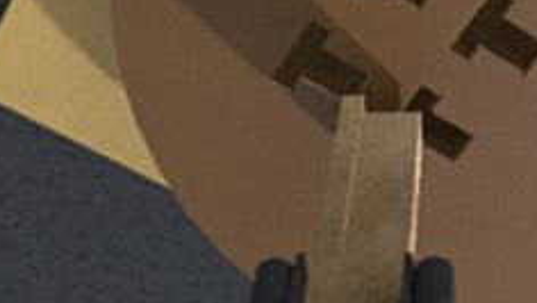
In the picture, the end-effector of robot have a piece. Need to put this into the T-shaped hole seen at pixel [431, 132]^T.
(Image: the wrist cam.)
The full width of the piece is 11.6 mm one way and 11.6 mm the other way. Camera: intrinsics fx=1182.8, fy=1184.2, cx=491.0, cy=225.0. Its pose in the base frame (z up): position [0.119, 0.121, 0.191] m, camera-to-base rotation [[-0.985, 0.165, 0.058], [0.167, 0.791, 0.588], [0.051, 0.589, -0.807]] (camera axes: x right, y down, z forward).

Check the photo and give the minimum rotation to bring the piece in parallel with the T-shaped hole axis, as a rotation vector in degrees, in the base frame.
[-2, -2, 0]
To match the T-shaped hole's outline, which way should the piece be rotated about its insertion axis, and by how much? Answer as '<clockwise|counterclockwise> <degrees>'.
clockwise 36
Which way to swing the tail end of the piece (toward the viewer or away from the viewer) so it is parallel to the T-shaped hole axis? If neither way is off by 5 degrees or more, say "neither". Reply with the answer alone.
neither
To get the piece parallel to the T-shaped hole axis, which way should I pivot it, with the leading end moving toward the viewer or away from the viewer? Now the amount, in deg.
toward, 1 degree
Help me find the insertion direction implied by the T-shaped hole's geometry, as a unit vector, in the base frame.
[0.00, 0.00, -1.00]
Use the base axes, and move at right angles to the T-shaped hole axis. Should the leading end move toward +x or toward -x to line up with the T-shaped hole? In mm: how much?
-x, 6.8 mm
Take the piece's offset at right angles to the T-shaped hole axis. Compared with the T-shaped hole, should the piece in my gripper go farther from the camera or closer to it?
It should go farther from the camera.
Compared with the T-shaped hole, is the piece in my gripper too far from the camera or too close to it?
It's too close to the camera.
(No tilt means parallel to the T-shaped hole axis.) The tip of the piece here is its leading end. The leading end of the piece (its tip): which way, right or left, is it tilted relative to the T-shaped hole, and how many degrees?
Right, 2°
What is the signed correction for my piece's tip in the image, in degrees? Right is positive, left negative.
-2°
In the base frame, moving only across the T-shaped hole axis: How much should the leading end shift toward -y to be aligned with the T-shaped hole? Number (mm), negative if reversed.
-3.9
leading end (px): (383, 126)
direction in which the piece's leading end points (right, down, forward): [-0.01, -0.57, 0.82]
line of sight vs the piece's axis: 30 degrees
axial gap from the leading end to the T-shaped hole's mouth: 2.3 mm
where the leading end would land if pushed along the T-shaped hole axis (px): (384, 118)
